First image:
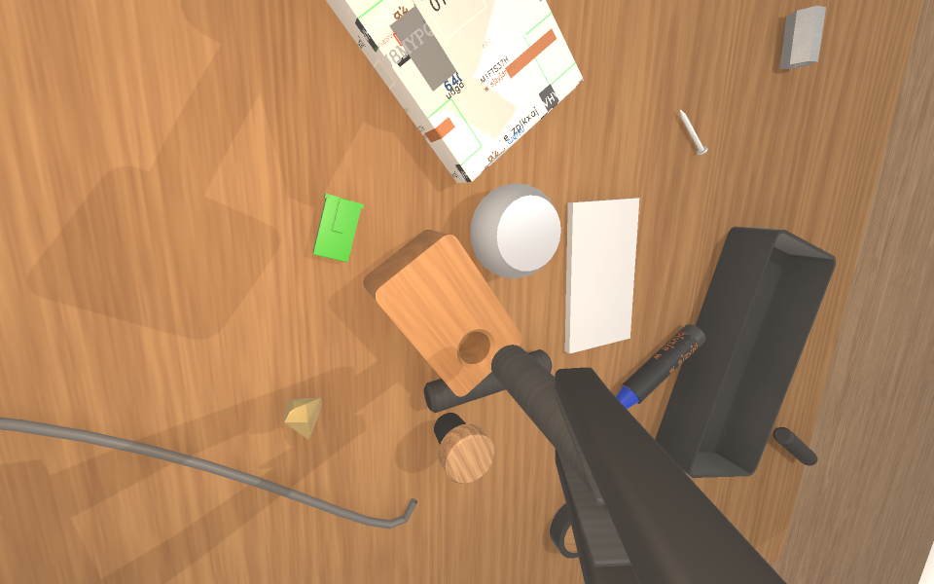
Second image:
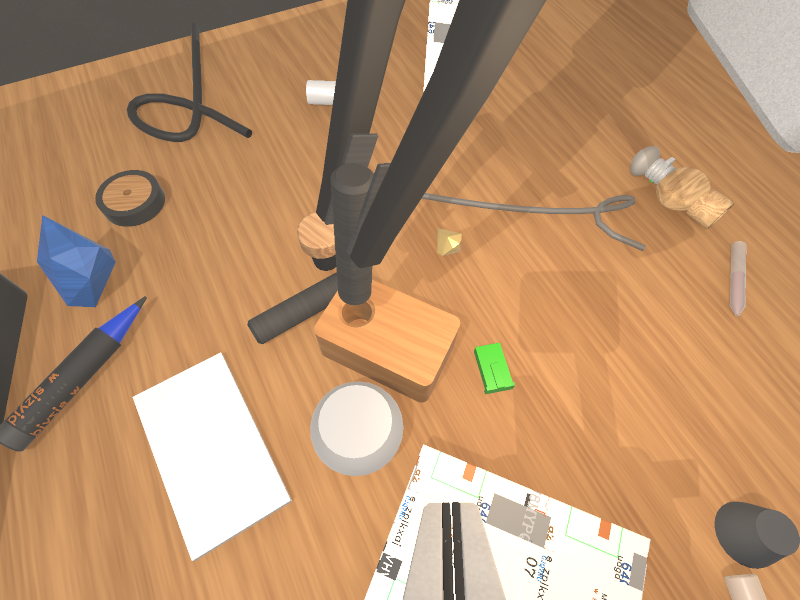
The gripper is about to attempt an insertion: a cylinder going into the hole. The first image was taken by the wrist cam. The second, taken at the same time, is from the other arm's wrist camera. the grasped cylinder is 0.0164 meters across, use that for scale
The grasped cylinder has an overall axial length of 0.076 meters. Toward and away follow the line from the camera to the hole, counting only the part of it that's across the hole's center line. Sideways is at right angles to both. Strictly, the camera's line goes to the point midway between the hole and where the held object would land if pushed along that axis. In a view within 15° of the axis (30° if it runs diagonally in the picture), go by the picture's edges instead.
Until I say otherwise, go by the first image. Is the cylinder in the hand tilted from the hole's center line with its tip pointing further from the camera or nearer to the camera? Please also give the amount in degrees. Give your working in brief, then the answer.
Tip at x=507, y=360
30 mm back along its center line: x=543, y=397
If it were straight, that would be at x=549, y=392
The difference has a component of 2.1 px nearer to the camera
At about 2.1 px/mm, that's 2.1 / 2.1 = 1.0 mm
Its tail end leans asin(1.0 / 30) = 2° that way, so its tip points further from the camera
=> 2 degrees further

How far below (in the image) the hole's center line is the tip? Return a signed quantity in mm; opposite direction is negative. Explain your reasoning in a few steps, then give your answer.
Tip at x=507, y=360, hole at x=476, y=349
Gap along the axis ≈ 27.1 mm
Pushed straight in, it lands at x=479, y=339
Its miss has a component of 9.1 px toward the top of the picture
Scale that way ≈ 2.07 px/mm
Offset = 9.1 / 2.07 = 4.4 mm
=> -4.4
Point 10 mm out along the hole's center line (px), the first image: x=485, y=357
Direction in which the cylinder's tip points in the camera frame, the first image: [-0.33, -0.27, 0.91]
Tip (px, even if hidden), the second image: x=354, y=293
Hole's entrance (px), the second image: x=356, y=310
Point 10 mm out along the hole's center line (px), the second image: x=355, y=301
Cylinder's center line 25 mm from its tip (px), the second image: x=354, y=262
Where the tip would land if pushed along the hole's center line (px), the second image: x=358, y=318

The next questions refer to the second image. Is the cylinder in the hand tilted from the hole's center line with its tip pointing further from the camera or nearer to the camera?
Nearer
